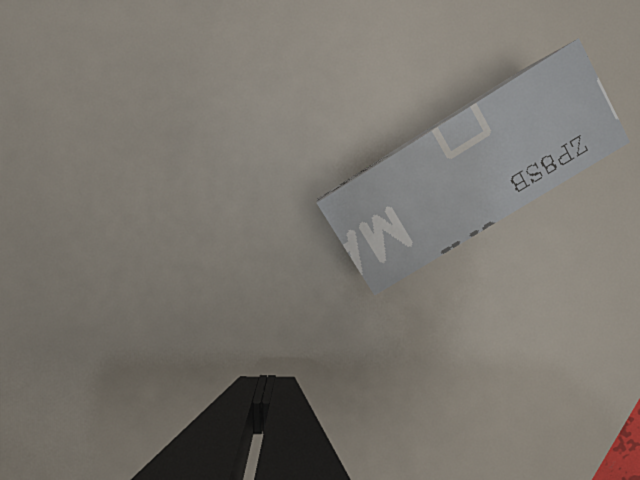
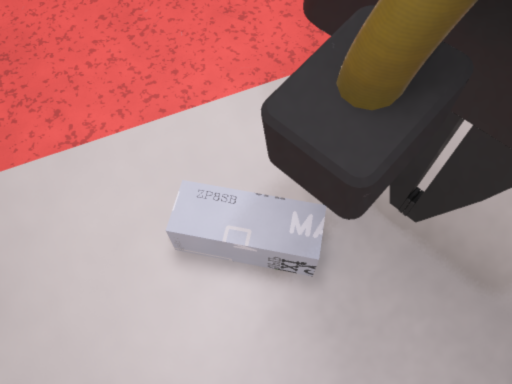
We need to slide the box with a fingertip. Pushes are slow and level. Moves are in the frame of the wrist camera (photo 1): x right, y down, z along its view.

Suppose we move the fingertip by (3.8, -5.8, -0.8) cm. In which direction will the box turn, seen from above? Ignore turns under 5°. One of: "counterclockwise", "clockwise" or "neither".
clockwise

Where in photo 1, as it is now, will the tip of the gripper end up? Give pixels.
(396, 198)

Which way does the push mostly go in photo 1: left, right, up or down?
up

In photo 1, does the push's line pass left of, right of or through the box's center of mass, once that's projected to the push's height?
Left of it
